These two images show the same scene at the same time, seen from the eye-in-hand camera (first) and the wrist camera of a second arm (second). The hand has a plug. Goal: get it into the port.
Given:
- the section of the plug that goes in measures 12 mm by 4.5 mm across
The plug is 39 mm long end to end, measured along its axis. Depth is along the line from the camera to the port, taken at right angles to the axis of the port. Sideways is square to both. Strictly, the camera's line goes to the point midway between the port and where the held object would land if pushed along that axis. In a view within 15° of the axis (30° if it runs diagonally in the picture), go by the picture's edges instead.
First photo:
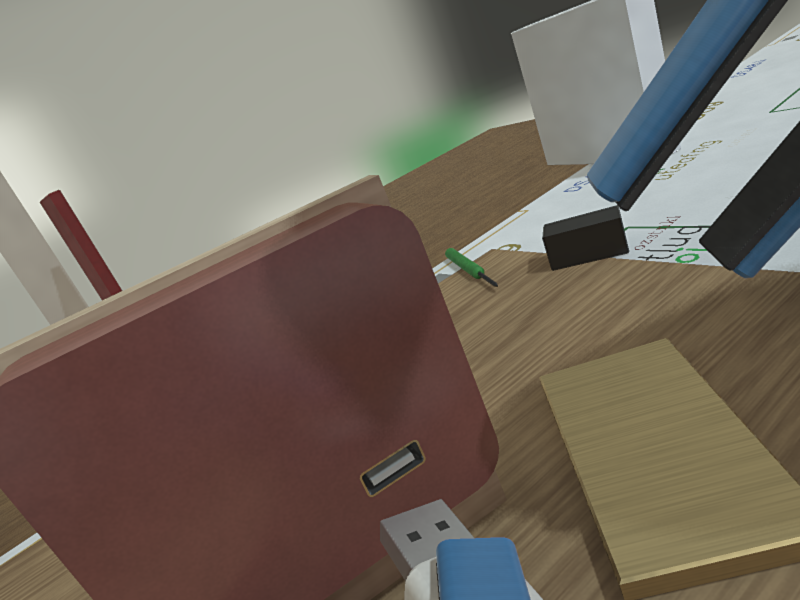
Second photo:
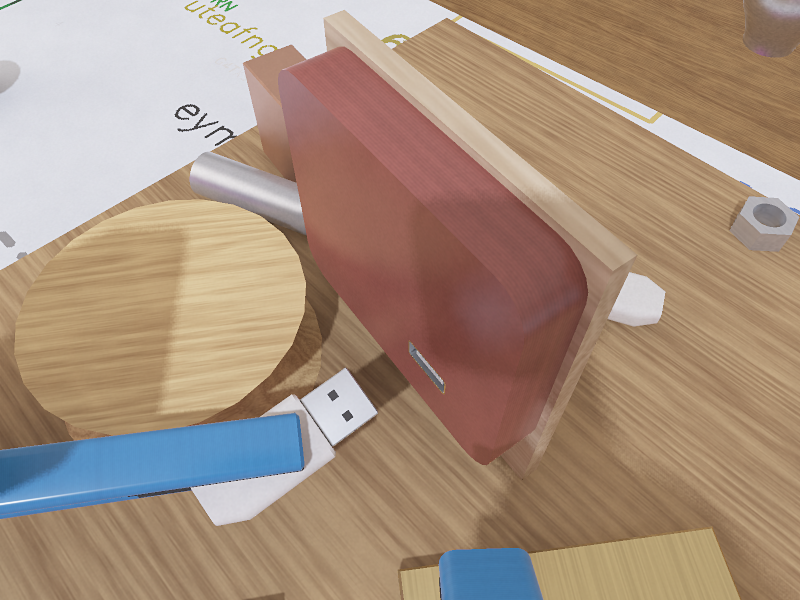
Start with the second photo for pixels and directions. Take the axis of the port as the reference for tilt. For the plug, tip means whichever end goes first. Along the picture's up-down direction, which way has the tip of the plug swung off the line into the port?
Upward
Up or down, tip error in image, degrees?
Up 4°
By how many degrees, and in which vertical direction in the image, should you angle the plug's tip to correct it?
4° down
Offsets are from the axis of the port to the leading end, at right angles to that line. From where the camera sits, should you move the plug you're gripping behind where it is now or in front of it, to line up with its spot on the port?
In front
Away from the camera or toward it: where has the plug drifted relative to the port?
Away from it
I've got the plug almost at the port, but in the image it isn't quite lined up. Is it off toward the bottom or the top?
top
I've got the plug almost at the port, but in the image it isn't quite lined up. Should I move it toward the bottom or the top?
bottom
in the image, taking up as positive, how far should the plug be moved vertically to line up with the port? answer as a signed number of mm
-3.2 mm
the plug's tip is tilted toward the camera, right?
yes
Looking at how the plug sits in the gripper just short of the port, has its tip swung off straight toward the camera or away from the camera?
Its tip has swung 8° toward the camera.
